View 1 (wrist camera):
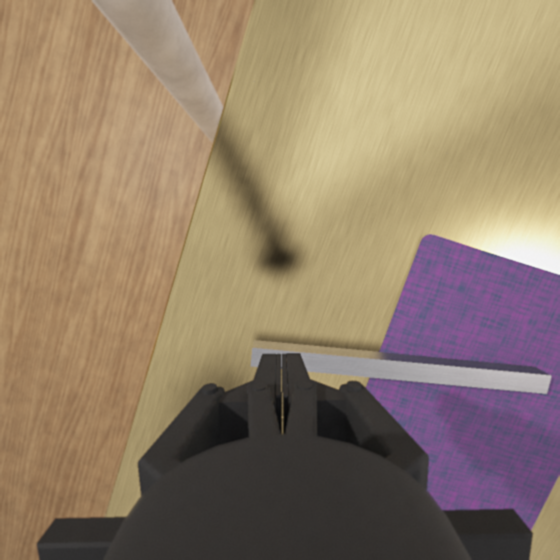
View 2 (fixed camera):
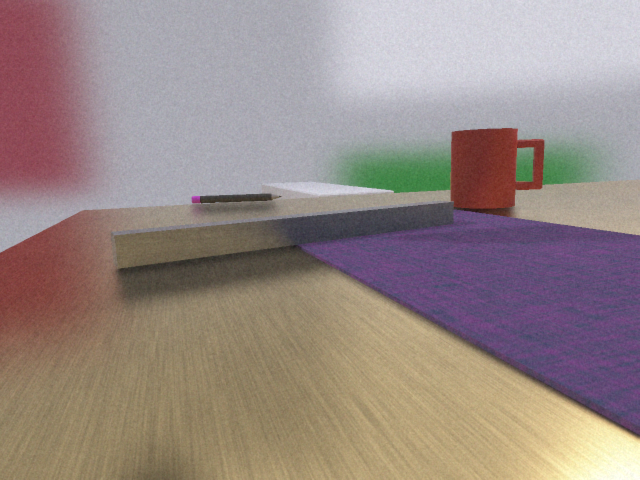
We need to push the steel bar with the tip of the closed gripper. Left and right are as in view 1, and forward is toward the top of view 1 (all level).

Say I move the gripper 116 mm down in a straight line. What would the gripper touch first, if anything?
Nothing
